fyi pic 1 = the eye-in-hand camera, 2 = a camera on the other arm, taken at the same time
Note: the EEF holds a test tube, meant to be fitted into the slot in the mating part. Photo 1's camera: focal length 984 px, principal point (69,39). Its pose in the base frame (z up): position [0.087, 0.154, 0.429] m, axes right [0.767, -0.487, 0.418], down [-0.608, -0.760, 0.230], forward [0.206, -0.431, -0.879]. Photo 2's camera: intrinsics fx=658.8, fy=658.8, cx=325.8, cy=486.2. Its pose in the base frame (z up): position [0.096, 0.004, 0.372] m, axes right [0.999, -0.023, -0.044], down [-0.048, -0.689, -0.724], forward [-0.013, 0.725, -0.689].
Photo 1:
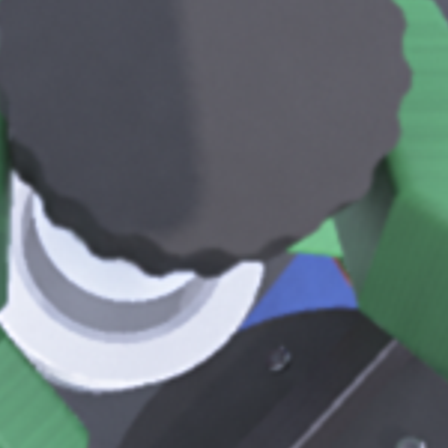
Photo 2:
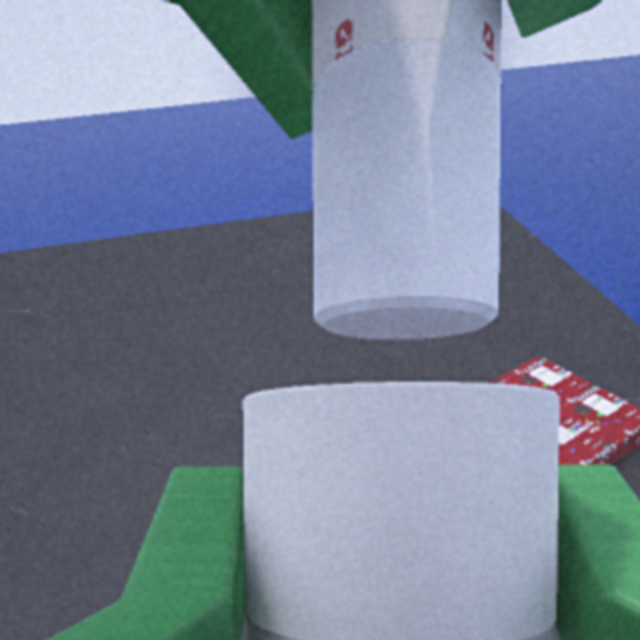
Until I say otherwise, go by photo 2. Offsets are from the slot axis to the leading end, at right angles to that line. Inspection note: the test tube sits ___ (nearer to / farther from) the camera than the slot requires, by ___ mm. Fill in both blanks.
Farther from, 1.0 mm
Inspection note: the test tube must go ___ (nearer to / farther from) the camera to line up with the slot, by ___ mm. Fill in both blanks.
Nearer to, 1.0 mm
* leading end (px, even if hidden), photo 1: (127,205)
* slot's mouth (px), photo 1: (119,229)
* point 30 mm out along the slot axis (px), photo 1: (142,181)
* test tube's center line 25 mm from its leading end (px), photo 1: (149,159)
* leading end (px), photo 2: (404,325)
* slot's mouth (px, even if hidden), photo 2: (397,398)
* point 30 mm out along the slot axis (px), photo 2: (397,163)
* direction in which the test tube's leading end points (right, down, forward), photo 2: [0.00, 1.00, 0.05]
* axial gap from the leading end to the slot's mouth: 9.6 mm
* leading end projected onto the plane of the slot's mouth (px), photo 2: (404,399)
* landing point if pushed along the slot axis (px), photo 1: (121,219)
